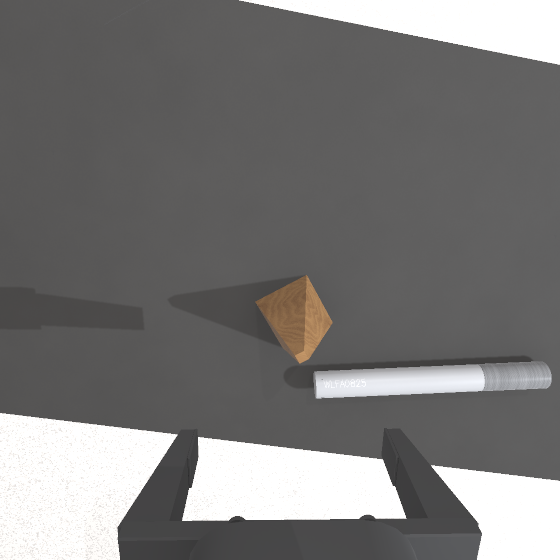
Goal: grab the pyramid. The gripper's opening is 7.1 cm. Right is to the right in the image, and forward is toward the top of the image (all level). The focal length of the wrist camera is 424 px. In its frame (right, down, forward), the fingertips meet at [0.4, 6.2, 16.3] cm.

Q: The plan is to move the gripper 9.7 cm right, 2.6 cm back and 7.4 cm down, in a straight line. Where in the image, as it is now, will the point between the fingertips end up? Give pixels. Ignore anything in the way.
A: [451, 391]

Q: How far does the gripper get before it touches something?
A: All the way
